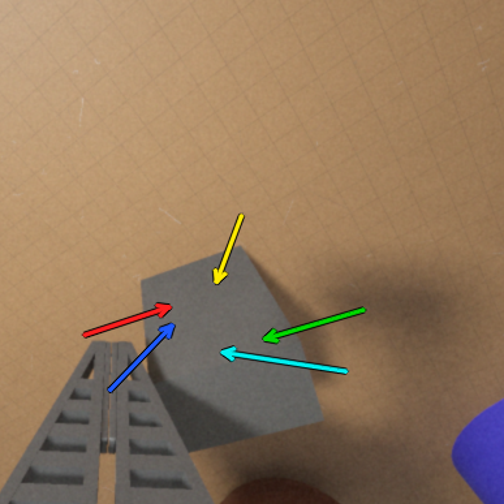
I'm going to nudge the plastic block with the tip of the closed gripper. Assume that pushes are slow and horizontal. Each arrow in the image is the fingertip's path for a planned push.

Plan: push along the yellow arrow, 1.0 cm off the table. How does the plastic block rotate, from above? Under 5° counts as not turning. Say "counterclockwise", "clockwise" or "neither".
clockwise
